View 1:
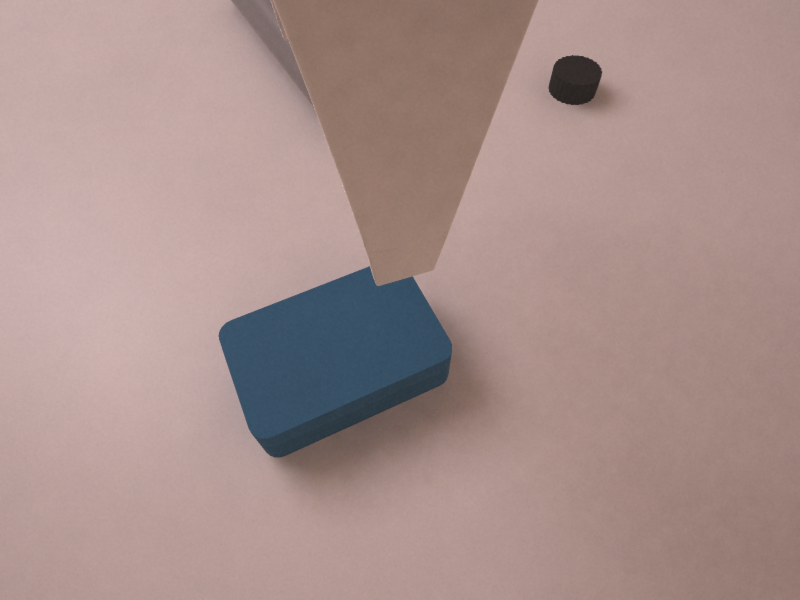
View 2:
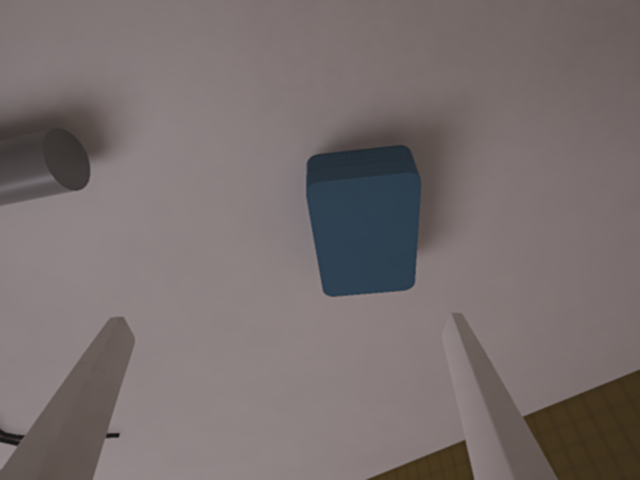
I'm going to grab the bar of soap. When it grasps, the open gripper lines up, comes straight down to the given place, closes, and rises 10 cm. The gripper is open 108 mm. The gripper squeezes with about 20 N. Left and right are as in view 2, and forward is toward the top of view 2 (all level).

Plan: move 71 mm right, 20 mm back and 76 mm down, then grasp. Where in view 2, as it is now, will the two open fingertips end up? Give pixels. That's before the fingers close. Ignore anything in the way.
[330, 224] and [540, 221]

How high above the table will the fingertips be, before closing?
9 mm

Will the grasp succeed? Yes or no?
No

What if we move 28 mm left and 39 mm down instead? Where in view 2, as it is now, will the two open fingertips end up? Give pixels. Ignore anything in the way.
[92, 248] and [355, 245]

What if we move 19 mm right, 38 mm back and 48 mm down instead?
[224, 290] and [443, 287]

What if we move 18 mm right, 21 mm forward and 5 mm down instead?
[171, 275] and [513, 271]

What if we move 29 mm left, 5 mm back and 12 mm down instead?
[65, 308] and [356, 304]

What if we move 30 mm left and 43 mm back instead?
[90, 389] and [351, 386]

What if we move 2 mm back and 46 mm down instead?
[166, 241] and [419, 238]

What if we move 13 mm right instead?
[167, 327] and [482, 323]

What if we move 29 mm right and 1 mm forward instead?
[214, 325] and [530, 321]
